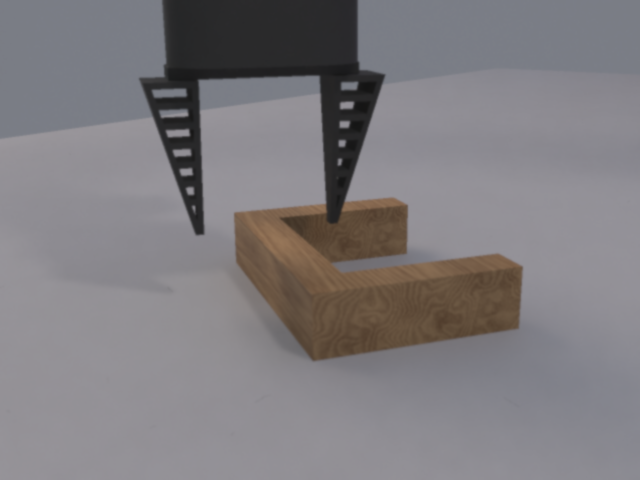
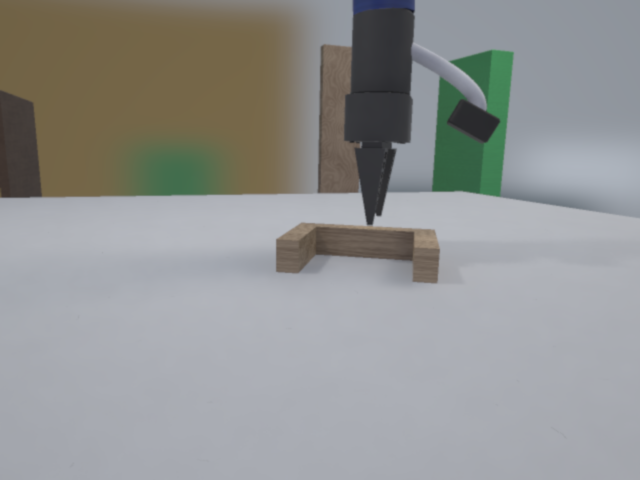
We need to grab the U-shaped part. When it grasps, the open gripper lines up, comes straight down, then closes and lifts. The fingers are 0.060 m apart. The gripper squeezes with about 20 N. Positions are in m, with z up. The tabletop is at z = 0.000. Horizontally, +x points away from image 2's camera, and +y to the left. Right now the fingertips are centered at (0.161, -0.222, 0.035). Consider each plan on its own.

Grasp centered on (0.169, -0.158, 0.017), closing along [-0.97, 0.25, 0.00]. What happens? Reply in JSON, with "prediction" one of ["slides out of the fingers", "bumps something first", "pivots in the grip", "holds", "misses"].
{"prediction": "bumps something first"}

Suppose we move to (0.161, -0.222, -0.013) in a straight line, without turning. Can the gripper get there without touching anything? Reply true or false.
false

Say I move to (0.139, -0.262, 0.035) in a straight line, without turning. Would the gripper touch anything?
No

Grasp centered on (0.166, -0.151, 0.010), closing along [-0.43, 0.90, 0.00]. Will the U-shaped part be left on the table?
Yes

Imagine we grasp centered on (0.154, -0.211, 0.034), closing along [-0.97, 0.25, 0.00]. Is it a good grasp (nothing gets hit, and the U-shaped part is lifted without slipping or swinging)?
No.

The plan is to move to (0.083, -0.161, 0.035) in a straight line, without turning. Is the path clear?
Yes
